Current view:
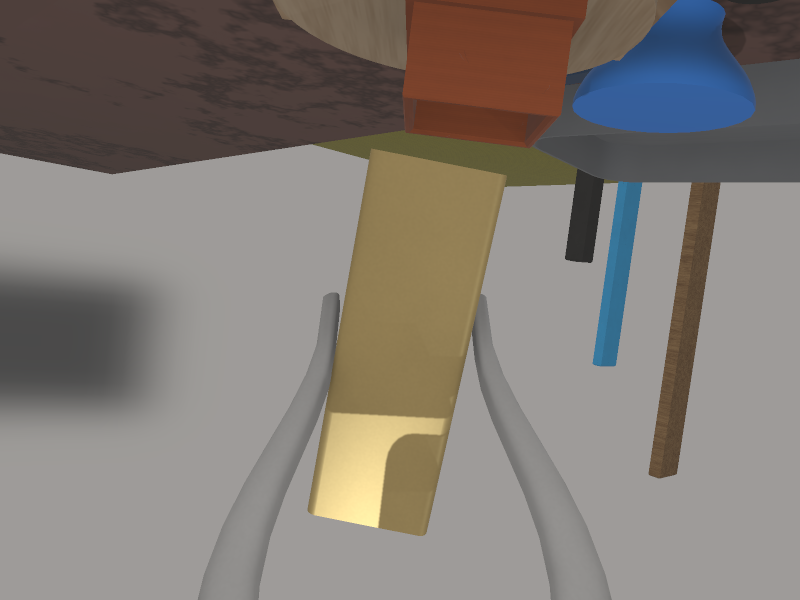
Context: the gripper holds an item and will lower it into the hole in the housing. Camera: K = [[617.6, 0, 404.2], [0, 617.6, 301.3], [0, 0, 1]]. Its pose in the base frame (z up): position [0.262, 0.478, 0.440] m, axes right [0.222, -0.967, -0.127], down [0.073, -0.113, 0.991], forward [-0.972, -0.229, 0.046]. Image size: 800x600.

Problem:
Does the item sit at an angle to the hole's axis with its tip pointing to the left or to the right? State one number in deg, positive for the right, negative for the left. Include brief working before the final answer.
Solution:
Tip at (438, 162)
50 mm back along its center line: (398, 360)
If it were straight, that would be at (411, 371)
The difference has a component of 15.3 px to the left
At about 4.05 px/mm, that's 15.3 / 4.05 = 3.8 mm
Its tail end leans asin(3.8 / 50) = 4° that way, so its tip points to the right
Answer: 4
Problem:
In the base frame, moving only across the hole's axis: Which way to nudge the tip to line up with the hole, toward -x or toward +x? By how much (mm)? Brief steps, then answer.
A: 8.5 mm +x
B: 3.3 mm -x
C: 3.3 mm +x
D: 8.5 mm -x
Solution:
Move to the right ≈ 7.4 mm, along [0.28, -0.96, 0.00]
Move away from the viewer ≈ 11.0 mm, along [-0.96, -0.28, 0.00]
x: 7.4 × 0.28 + 11.0 × -0.96 = -8.5 mm
Answer: D
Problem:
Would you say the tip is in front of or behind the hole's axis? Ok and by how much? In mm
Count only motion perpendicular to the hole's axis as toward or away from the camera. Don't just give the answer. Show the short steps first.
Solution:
Tip at (438, 162), hole at (473, 125)
Gap along the axis ≈ 12.2 mm
Pushed straight in, it lands at (445, 110)
Its miss has a component of 11.7 px toward the viewer
Scale that way ≈ 1.06 px/mm
Offset = 11.7 / 1.06 = 11.0 mm
Answer: In front, 11.0 mm
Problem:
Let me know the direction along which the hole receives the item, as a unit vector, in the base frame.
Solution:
[0.00, 0.00, -1.00]
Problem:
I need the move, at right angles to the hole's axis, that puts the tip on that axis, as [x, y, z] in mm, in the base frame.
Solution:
[-8.5, -10.1, 0.0]
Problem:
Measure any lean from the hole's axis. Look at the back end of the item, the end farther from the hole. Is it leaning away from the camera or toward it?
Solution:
Away
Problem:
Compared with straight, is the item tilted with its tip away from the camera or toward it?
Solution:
It's tilted with its tip toward the camera.
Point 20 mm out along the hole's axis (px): (463, 204)
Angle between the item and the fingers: 59°
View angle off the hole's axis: 76°
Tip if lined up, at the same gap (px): (467, 174)
